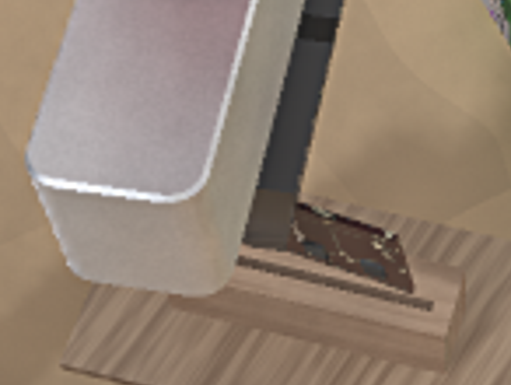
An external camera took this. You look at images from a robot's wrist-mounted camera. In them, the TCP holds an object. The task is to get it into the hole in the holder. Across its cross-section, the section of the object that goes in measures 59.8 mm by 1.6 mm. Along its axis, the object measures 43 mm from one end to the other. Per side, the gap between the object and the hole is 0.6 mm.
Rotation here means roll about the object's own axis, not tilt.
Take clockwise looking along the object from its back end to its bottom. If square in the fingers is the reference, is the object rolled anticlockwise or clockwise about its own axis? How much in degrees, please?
clockwise, 10.8 deg

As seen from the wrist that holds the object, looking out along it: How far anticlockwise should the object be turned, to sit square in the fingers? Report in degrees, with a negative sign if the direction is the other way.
10.8

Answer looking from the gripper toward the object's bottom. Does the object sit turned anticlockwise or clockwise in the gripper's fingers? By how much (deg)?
clockwise, 10.8 deg
